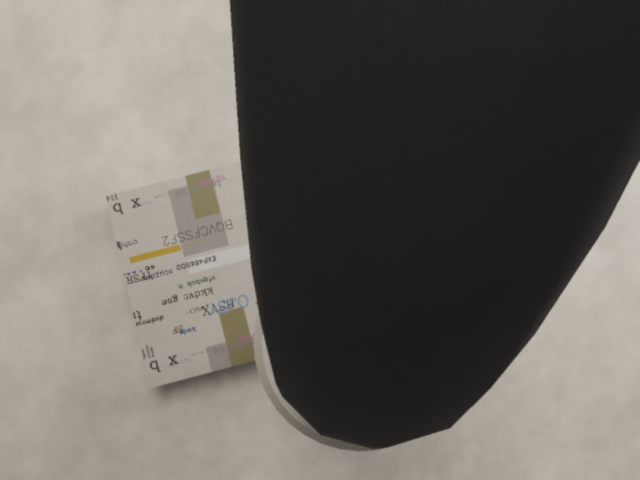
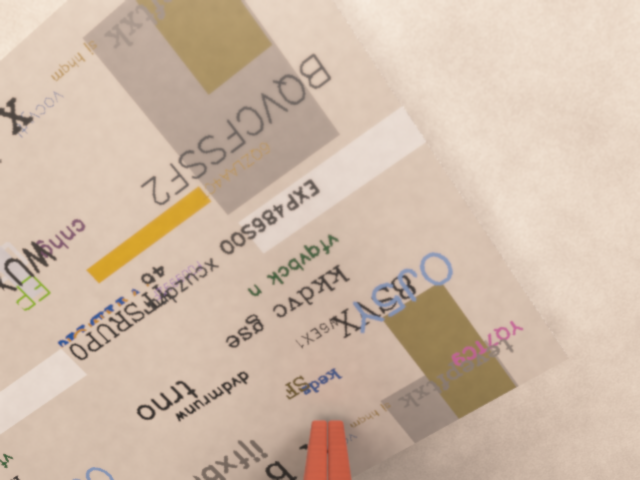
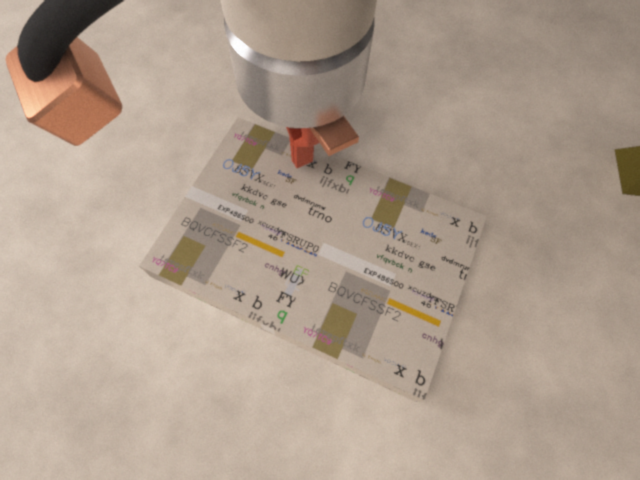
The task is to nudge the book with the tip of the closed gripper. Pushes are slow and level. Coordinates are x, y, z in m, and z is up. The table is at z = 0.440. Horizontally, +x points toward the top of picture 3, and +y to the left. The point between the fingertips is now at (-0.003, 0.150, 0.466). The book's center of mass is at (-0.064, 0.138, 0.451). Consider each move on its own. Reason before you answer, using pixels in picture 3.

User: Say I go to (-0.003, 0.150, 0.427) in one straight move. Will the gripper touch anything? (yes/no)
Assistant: Path of the gripper's tip: (302, 160) to (302, 188)
Height above the table: 0.026 m to -0.013 m
After 0.004 m, a finger hits the book at (294, 167).
Answer: yes

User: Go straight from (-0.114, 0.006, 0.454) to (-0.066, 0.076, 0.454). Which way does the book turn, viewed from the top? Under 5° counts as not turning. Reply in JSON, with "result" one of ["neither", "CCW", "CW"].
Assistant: Center of mass: (318, 246)
Path: (517, 316) to (406, 248)
Looking along the push, its line passes 0.033 m right of the center of mass.
Pushing on the right turns it counterclockwise.
Answer: {"result": "CCW"}
